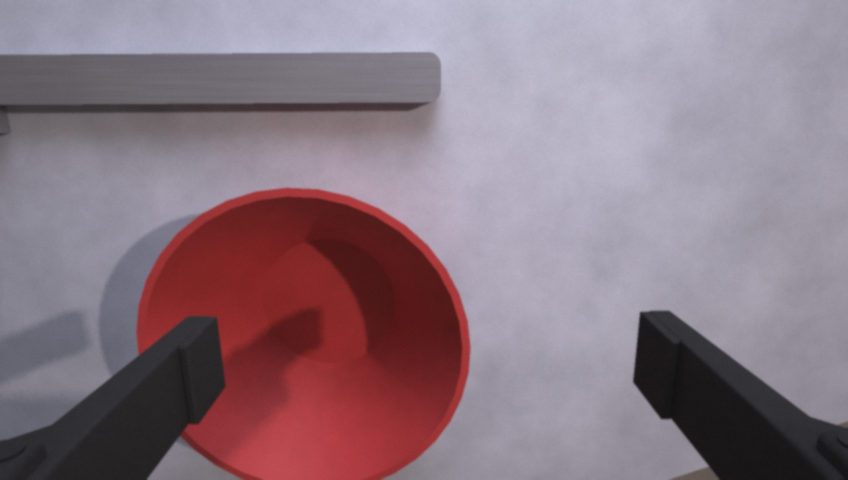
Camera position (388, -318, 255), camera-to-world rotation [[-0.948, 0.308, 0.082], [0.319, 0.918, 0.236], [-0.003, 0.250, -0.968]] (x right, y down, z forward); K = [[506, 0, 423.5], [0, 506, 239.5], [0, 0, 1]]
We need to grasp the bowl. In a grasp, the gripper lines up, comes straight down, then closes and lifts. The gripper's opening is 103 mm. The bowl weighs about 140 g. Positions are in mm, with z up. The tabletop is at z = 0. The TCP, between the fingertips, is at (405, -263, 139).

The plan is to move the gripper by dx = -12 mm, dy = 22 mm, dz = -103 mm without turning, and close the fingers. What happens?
It swings in the fingers, since they grip too far from its center of mass.

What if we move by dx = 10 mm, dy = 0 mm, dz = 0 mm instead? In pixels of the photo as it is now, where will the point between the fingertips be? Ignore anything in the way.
(390, 361)

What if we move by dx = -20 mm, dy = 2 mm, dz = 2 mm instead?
(510, 336)
